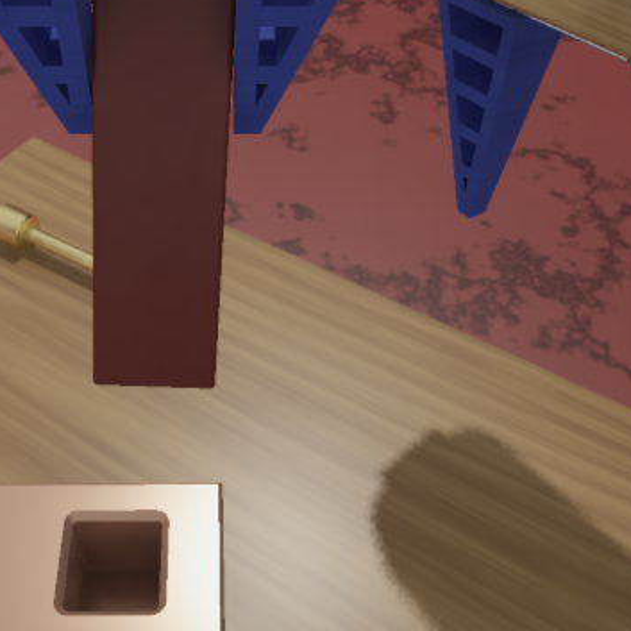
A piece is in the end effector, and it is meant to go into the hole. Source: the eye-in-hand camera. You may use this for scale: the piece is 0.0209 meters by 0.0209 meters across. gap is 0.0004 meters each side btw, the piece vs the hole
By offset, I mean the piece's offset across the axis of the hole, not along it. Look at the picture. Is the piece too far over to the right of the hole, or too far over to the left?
right

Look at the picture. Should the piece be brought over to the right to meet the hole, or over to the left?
left

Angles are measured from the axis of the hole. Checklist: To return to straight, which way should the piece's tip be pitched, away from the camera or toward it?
The tip should be pitched 19° away from the camera.

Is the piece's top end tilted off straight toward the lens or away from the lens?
Away from the lens, 19 degrees.

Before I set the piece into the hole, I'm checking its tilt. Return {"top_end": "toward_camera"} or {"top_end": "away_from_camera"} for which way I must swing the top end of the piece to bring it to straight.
{"top_end": "toward_camera"}

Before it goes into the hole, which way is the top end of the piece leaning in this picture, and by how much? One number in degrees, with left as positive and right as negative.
-6°

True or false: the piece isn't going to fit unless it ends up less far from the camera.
True

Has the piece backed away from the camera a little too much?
Yes
